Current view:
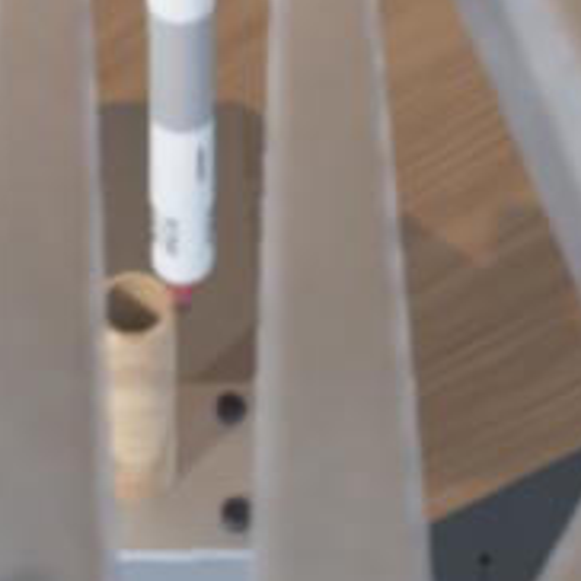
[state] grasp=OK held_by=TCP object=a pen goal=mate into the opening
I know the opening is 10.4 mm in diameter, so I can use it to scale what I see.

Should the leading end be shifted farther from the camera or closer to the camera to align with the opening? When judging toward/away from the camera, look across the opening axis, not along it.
farther

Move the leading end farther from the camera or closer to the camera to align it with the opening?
farther

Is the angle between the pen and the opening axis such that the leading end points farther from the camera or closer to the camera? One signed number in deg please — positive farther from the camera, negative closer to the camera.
0
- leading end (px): [182, 310]
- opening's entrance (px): [133, 305]
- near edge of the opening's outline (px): [133, 334]
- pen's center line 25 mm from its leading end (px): [182, 189]
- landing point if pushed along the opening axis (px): [183, 323]
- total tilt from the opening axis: 0 degrees
